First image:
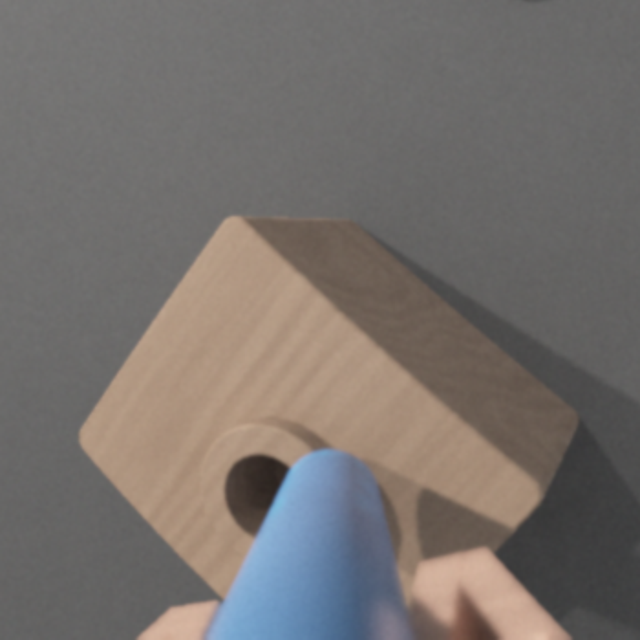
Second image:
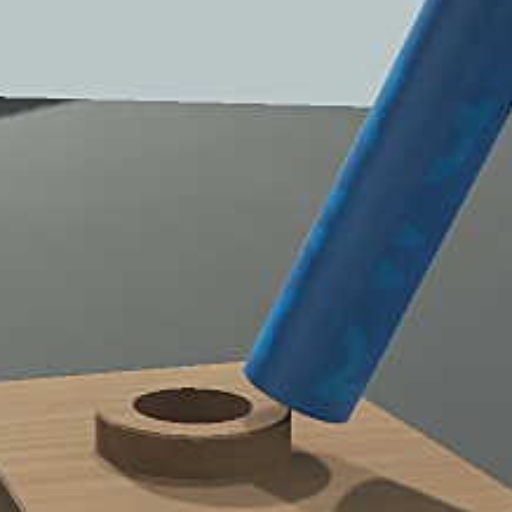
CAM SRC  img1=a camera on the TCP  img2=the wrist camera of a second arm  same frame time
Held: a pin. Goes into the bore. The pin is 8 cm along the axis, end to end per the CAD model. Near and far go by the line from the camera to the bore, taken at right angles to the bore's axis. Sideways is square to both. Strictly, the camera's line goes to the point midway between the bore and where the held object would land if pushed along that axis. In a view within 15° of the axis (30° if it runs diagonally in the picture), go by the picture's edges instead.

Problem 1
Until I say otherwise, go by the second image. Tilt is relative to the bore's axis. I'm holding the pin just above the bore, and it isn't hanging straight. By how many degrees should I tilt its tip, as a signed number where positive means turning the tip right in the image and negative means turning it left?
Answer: 24°
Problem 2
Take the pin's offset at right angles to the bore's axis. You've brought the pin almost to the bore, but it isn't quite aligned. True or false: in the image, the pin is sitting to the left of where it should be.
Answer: False
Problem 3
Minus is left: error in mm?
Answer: 12 mm
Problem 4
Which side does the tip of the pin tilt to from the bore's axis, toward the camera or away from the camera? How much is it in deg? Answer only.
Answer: away, 3°
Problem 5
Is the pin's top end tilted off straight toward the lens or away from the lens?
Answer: Toward the lens, 3 degrees.
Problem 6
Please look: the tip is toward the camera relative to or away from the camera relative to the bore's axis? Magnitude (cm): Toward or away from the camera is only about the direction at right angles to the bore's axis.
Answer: toward, 0.3 cm
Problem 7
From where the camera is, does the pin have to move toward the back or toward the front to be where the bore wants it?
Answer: back
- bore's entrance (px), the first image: (265, 499)
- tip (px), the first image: (331, 495)
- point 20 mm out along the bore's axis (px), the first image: (195, 542)
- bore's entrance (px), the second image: (192, 405)
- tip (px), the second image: (296, 392)
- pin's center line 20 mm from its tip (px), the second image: (373, 240)
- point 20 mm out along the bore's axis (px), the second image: (194, 241)
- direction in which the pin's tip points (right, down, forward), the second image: [-0.36, 0.87, 0.33]
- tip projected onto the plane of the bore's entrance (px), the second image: (295, 416)
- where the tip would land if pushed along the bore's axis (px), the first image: (339, 489)
